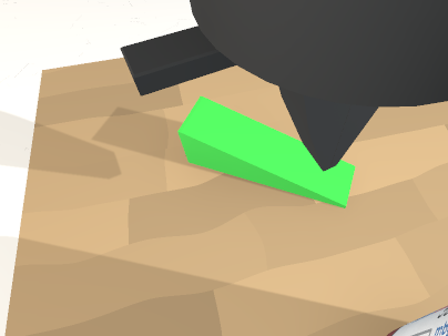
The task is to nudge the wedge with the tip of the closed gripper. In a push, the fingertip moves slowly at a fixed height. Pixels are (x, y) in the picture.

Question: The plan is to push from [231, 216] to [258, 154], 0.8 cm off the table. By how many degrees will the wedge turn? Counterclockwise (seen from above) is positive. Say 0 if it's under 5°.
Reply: 28
